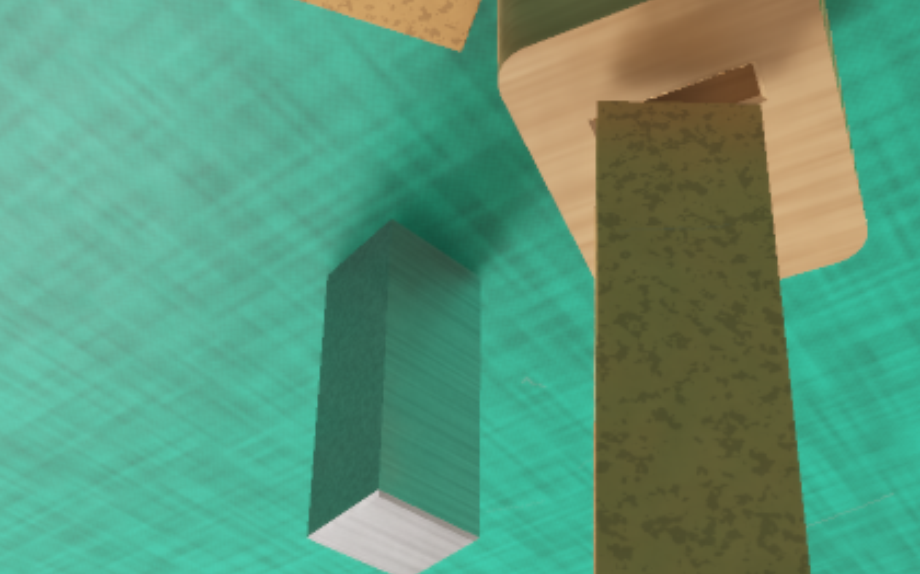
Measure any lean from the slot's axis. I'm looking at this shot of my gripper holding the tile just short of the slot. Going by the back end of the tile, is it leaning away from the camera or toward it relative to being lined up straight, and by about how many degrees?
Toward the camera, 5°

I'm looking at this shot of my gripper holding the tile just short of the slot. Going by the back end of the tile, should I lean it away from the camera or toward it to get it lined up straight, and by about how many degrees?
Away from the camera, 5°

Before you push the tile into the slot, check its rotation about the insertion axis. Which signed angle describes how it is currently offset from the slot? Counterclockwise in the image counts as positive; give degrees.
-23°

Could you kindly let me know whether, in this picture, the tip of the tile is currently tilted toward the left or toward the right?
The tip is tilted toward the right.

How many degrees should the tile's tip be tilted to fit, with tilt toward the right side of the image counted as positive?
-2°

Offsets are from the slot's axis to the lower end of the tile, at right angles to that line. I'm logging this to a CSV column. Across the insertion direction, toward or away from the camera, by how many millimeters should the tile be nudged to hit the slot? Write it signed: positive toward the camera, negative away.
-1.8
